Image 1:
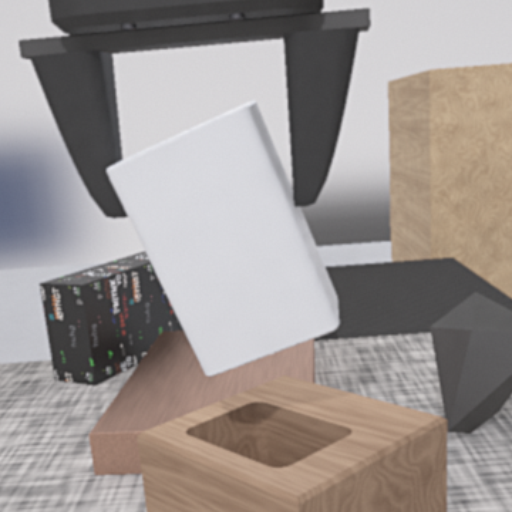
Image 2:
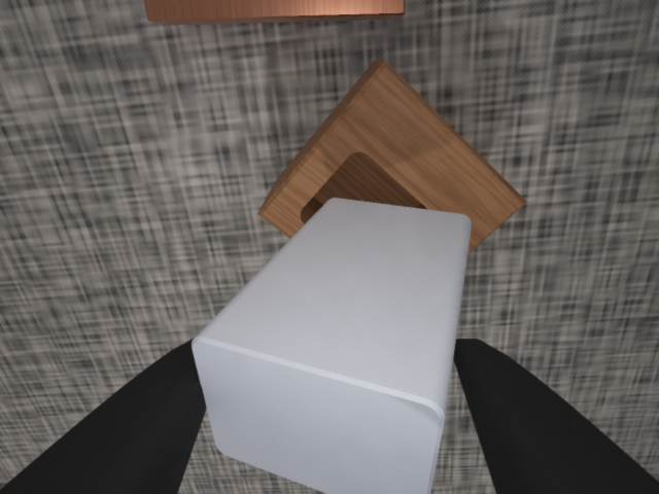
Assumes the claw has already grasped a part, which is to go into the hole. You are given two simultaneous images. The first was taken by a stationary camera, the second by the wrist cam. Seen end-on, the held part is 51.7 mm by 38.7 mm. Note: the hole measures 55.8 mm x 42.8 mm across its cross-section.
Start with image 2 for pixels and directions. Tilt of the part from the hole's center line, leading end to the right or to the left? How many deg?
19.3° right
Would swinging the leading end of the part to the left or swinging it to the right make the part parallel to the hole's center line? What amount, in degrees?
19.3° left
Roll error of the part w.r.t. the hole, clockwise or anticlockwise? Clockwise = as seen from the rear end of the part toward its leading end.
anticlockwise
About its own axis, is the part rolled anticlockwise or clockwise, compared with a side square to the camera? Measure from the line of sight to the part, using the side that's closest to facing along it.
anticlockwise
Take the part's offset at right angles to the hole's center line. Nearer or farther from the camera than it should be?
nearer
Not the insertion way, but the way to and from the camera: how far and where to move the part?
1 mm farther from the camera
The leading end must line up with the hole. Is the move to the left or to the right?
left
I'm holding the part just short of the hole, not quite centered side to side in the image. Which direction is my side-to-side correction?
Leftward.
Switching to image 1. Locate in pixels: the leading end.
(274, 336)
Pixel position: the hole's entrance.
(267, 431)
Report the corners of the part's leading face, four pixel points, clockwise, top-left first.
(220, 341), (336, 297), (338, 329), (207, 378)
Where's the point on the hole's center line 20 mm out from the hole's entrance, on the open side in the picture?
(263, 382)
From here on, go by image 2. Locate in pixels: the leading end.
(392, 252)
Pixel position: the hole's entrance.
(371, 221)
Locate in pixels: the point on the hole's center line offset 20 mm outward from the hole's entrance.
(374, 239)
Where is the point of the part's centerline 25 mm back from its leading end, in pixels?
(375, 289)
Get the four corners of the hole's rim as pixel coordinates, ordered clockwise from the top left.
(357, 146), (447, 226), (382, 286), (295, 217)
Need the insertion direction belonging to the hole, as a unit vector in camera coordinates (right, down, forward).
[0.03, -0.43, 0.90]
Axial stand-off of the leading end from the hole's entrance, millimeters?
38 mm
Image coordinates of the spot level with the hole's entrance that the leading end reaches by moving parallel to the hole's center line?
(382, 216)
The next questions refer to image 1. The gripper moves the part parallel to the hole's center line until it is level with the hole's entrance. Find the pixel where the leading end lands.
(280, 428)
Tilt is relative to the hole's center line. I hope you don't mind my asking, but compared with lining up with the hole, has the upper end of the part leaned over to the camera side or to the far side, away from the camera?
Camera side
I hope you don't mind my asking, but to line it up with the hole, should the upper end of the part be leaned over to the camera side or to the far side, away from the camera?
Far side
